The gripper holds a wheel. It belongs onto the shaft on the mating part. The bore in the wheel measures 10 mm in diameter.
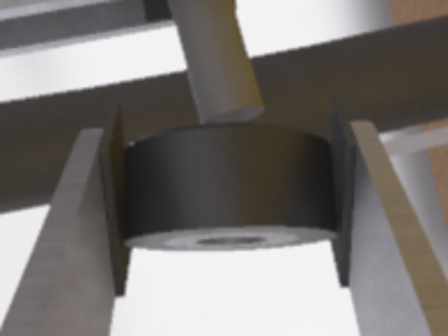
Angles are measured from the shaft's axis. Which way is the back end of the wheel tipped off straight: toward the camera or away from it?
The back end is tipped toward the camera.
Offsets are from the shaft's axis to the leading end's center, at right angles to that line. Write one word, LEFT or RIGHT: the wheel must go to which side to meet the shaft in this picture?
RIGHT
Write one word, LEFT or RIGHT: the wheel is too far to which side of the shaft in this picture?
LEFT
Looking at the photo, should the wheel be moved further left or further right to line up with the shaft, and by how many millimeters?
Further right, 1.7 mm
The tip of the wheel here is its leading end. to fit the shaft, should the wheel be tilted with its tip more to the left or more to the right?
left
